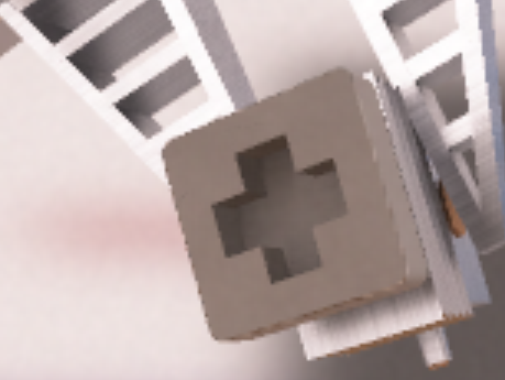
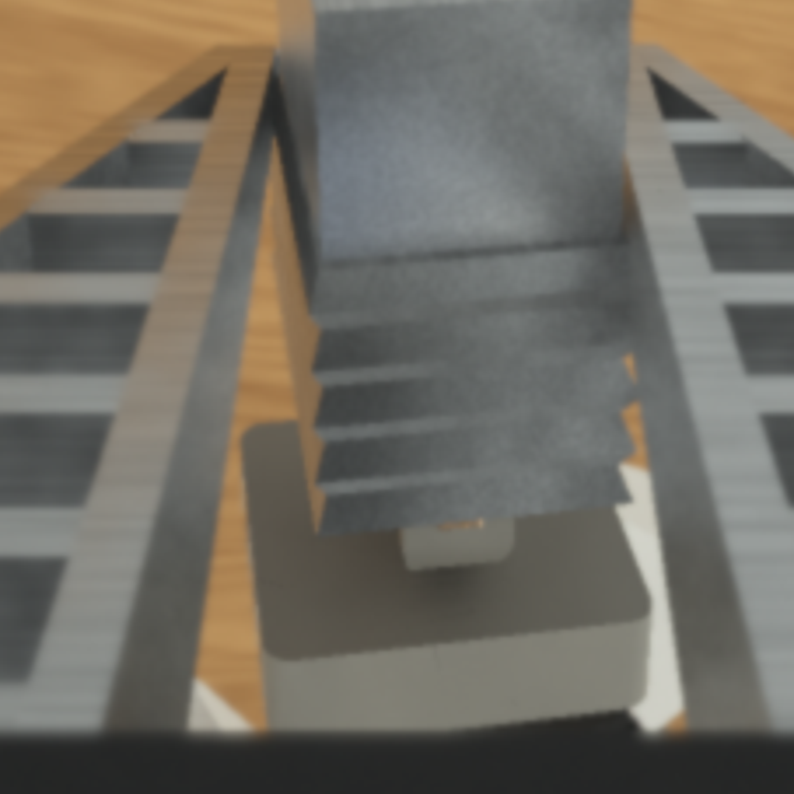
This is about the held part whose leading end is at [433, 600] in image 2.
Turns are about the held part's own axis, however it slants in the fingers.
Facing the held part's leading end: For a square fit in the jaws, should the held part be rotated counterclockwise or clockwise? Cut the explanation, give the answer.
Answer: Counterclockwise

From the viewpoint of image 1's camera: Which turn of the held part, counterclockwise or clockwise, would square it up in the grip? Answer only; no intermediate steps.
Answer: Counterclockwise
